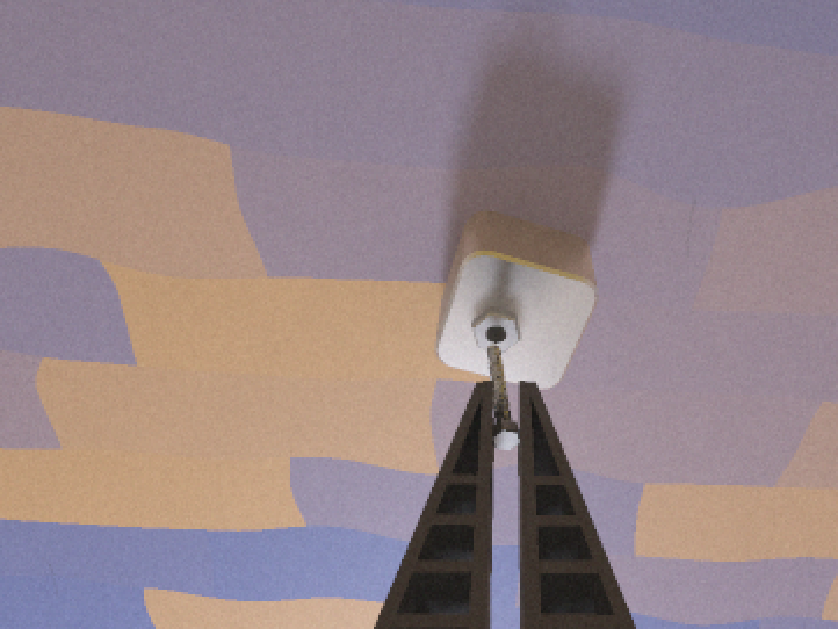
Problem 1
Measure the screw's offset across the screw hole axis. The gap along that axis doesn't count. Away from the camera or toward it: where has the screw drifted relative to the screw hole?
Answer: Away from it

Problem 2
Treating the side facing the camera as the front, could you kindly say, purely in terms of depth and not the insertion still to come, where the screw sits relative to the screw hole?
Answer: Behind it

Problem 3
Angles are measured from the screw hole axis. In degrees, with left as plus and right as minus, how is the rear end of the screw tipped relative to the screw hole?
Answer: -6°

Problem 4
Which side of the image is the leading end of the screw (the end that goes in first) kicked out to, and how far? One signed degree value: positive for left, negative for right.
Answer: 6°

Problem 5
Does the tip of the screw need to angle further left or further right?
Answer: Further right
